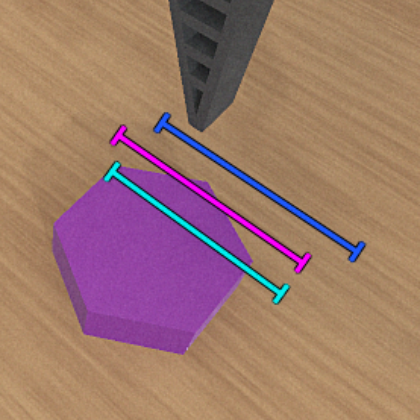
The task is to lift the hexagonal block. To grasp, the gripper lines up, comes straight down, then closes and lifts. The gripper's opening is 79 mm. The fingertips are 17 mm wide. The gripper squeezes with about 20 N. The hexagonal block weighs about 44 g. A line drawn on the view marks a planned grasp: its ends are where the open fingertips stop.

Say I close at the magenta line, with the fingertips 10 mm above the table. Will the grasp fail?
Yes.
